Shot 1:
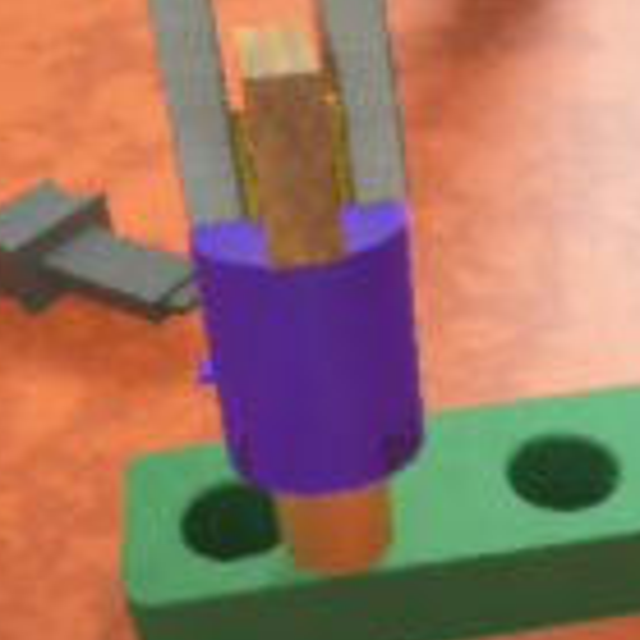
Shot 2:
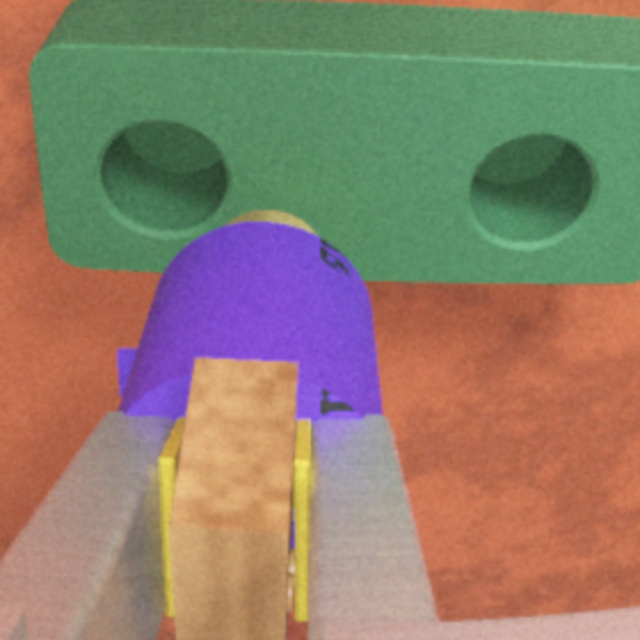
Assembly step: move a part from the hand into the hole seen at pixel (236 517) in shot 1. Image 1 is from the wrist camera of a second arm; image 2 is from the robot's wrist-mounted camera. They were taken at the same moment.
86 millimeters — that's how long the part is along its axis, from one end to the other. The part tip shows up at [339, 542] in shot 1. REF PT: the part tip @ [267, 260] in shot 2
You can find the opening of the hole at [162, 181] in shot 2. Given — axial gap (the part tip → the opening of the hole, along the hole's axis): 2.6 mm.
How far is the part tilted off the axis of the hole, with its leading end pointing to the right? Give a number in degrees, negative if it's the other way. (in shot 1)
0.0

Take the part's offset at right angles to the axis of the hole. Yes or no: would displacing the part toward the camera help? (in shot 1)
No

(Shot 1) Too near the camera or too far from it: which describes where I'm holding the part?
Too near the camera.

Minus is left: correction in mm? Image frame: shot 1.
-18.0 mm

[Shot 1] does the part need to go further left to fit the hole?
yes

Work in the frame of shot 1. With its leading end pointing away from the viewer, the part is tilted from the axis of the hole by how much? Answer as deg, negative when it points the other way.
-9.9

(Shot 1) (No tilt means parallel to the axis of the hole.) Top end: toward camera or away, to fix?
toward
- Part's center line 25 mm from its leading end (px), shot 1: [323, 422]
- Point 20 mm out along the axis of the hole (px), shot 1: [220, 436]
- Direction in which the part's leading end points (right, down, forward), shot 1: [0.07, 0.83, 0.55]
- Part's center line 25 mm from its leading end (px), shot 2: [260, 334]
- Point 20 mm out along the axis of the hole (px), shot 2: [144, 250]
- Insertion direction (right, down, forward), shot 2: [0.00, -0.47, 0.88]
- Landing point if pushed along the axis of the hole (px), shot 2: [268, 251]
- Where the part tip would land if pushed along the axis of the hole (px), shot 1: [341, 553]

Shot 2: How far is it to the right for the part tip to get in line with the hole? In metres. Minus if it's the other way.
-0.0201

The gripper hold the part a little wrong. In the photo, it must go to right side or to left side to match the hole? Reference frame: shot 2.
Left side
